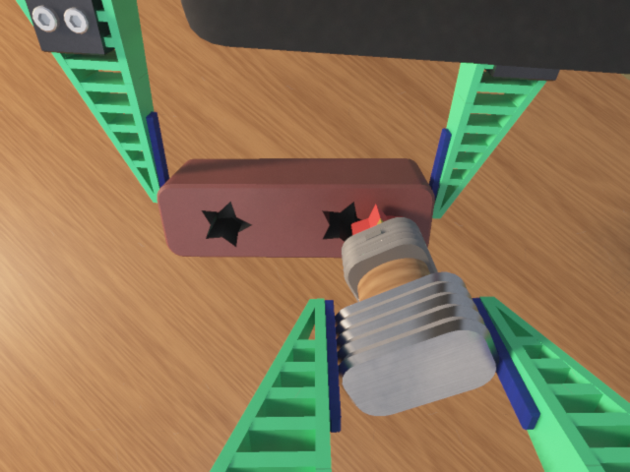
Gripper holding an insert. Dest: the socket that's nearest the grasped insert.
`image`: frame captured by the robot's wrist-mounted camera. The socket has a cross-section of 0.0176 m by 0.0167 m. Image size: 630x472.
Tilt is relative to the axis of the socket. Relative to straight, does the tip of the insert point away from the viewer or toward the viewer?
toward
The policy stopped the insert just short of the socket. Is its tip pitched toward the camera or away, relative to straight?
Its tip is pitched toward the camera.
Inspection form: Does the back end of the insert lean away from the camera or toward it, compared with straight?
The back end leans 3° away from the camera.
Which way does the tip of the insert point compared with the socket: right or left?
Left
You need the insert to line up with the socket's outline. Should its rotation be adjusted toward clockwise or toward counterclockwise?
It should be adjusted toward clockwise.
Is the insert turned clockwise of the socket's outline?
No.
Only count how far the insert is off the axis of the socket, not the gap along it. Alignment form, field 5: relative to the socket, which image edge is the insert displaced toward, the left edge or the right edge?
Right edge
